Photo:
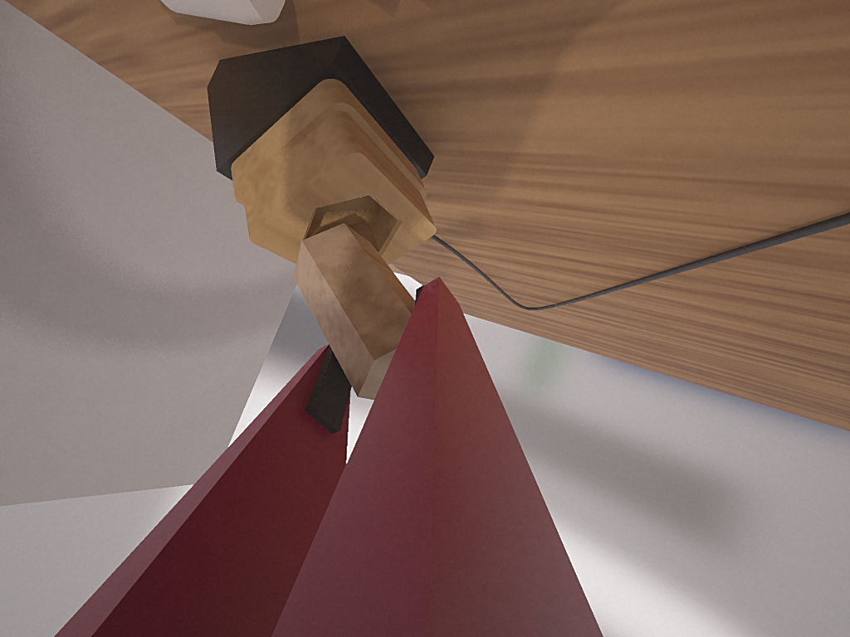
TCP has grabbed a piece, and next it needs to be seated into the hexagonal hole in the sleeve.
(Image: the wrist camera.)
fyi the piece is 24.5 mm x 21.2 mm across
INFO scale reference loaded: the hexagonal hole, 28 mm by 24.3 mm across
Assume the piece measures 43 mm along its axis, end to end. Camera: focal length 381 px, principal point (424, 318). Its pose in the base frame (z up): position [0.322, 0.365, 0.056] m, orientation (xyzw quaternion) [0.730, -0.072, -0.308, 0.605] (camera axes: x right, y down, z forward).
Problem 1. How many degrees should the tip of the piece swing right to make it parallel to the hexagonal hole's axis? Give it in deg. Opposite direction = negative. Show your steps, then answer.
Tip at (333, 259)
30 mm back along its center line: (380, 332)
If it were straight, that would be at (358, 350)
The difference has a component of 26.7 px right
At about 4.03 px/mm, that's 26.7 / 4.03 = 6.6 mm
Its back end leans asin(6.6 / 30) = 13° that way, so its tip points left
So: 13

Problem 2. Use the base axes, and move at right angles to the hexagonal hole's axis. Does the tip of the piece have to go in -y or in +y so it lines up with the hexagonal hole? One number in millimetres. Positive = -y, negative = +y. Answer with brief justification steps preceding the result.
Move right ≈ 7.2 mm, along [0.60, -0.51, -0.61]
Move away from the camera ≈ -3.3 mm, along [-0.36, -0.86, 0.36]
y: 7.2 × -0.51 + -3.3 × -0.86 = -0.8 mm
So: 0.8

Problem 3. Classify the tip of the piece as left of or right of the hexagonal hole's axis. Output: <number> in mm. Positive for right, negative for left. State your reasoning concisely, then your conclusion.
Tip at (333, 259), hexagonal hole at (352, 234)
Gap along the axis ≈ 4.5 mm
Pushed straight in, it lands at (330, 248)
Its miss has a component of 25.0 px left
Scale that way ≈ 3.47 px/mm
Offset = 25.0 / 3.47 = 7.2 mm
So: -7.2

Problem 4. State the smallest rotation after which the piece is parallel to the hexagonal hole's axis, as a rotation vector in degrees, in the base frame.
[1, -16, -1]

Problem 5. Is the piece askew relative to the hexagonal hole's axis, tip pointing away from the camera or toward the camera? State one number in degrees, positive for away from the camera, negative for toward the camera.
9

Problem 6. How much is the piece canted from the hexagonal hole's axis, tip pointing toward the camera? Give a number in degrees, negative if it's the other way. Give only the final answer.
-9

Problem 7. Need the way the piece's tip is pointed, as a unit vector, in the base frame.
[-0.87, -0.02, -0.48]
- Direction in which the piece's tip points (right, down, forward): [-0.51, -0.68, 0.52]
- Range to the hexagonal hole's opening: 11.5 cm
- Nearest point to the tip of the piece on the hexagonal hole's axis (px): (355, 246)
